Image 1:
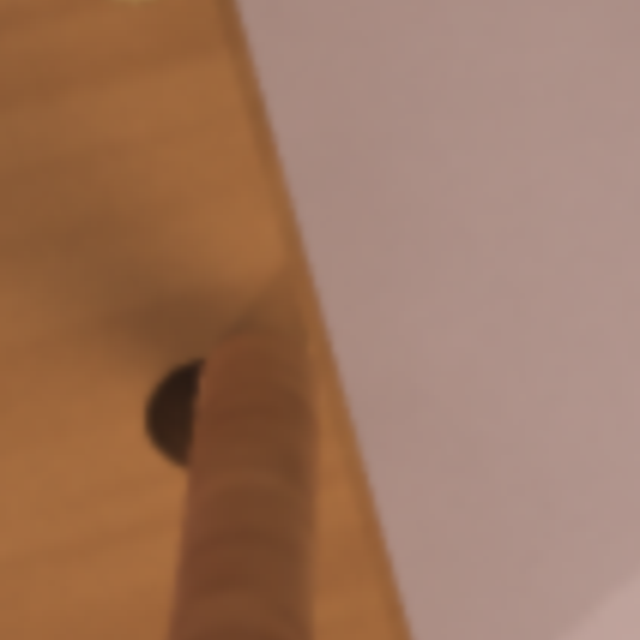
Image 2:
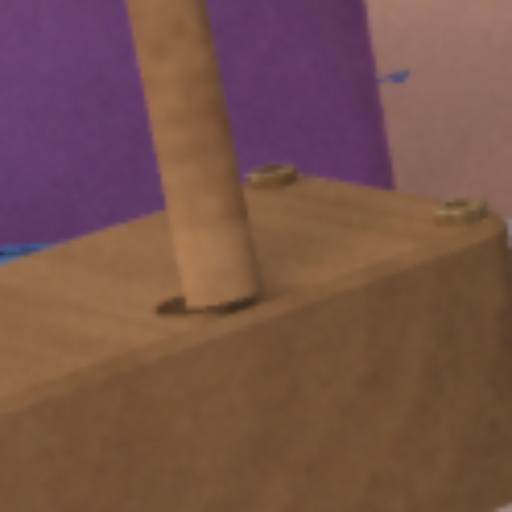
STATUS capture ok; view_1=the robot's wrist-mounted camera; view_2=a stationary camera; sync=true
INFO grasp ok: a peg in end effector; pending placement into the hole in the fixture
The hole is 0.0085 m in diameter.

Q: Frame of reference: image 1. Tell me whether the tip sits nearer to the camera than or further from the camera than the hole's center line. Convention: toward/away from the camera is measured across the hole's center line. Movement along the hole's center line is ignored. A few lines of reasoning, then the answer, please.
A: Image 1: tip at [261, 385], hole at [207, 415]
Image 2: tip at [224, 297], hole at [194, 303]
Let g be the gap along the axis, d the offset away from image 1's camera, and s the offset to the right in image 1
s ≈ 3.9 mm
In image 1 it looks -1.3 mm out along the axis: 0.44 g + 0.9 d - 0.02 s = -1.3
In image 2 it looks 0.0 mm out along the axis: 0.97 g - 0.11 d - 0.24 s = 0.0
Solving: g = 0.8 mm, d = -1.7 mm
Final answer: Nearer

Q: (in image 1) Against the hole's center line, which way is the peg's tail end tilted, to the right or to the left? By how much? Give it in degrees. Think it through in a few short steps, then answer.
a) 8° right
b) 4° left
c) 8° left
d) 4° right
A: Tip at [261, 385]
30 mm back along its center line: [243, 608]
If it were straight, that would be at [315, 608]
The difference has a component of 70.8 px to the left
At about 17.68 px/mm, that's 70.8 / 17.68 = 4.0 mm
Its tail end leans asin(4.0 / 30) = 8° that way, so its tip points to the right
Final answer: c
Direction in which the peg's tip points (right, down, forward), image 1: [-0.01, -0.39, 0.92]
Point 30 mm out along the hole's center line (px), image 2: [148, 26]
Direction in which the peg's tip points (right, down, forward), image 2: [0.20, 0.98, -0.04]
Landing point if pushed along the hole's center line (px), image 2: [225, 304]
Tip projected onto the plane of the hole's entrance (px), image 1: [259, 381]

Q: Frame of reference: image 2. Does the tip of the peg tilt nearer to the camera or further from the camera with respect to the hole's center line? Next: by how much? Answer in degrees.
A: 8° nearer

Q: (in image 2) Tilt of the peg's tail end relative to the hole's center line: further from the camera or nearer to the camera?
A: Further

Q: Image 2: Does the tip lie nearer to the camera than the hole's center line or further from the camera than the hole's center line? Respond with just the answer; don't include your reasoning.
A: Nearer

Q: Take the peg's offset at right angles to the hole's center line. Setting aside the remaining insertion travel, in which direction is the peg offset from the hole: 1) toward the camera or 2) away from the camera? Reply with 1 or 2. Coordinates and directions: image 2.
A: 1

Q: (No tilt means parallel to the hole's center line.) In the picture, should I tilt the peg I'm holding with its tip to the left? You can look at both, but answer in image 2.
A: Yes

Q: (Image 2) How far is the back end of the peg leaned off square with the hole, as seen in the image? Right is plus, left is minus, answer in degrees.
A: -2°
